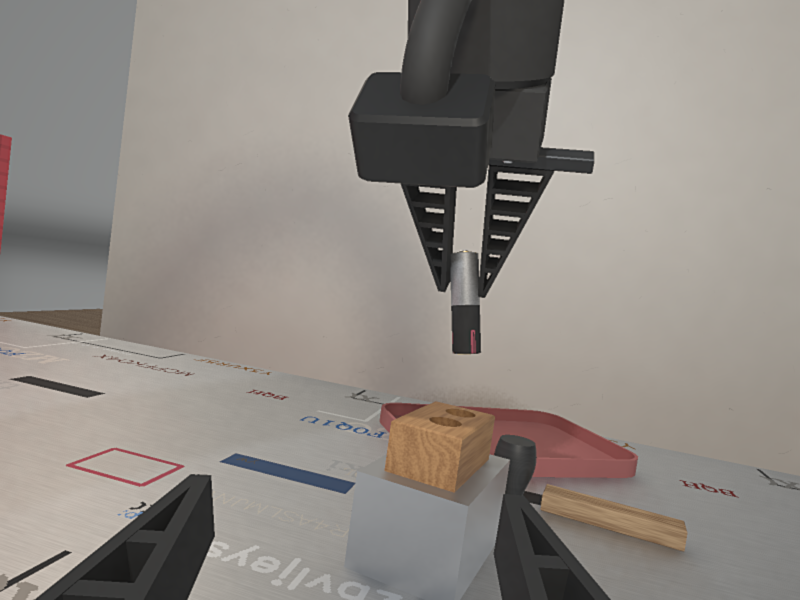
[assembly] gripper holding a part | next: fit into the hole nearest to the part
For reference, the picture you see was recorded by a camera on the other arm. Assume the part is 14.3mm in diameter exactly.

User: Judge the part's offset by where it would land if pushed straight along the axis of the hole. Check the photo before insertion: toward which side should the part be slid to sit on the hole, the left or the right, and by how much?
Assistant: The right, 1.2 mm

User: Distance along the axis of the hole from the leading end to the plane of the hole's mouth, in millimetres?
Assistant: 28.7 mm

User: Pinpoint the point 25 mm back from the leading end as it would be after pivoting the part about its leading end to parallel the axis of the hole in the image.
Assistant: [474, 303]

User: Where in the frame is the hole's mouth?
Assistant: [460, 413]

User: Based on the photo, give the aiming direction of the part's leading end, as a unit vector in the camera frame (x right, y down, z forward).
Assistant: [0.02, 1.00, -0.04]

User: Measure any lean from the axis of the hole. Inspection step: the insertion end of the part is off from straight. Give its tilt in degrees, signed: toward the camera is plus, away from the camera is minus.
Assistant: 4.1°

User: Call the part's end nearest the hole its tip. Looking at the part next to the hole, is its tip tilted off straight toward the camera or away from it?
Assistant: Its tip is tilted off toward the camera.

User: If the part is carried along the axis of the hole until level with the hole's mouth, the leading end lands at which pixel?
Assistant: [458, 410]

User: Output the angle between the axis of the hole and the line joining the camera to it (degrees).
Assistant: 76.4

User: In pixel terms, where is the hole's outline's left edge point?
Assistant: [445, 410]

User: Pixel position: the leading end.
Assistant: [466, 353]

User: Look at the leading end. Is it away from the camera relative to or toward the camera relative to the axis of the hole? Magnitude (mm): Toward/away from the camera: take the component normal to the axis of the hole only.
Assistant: 5.0 mm away

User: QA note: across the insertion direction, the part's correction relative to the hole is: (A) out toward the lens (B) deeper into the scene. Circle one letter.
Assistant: A

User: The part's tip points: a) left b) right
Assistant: b
